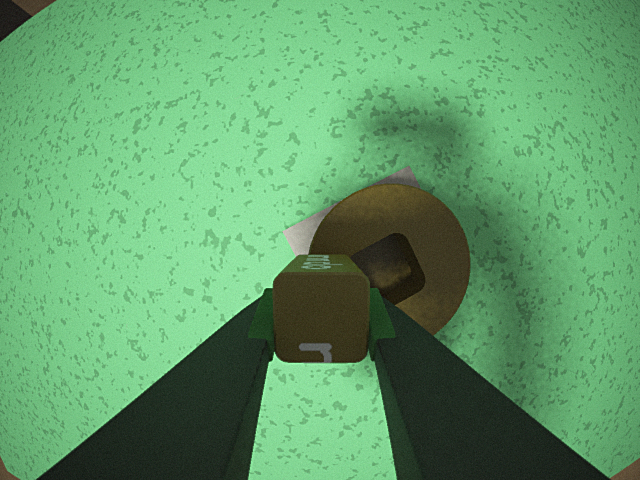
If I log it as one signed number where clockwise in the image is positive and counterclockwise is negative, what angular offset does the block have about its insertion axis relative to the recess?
27.7°

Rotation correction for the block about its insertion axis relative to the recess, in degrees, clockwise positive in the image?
-27.7

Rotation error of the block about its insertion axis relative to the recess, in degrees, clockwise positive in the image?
+27.7

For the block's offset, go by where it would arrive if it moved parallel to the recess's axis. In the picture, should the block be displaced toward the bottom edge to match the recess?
No

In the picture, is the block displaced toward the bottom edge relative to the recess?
Yes

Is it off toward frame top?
No

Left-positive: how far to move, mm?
-30.9 mm
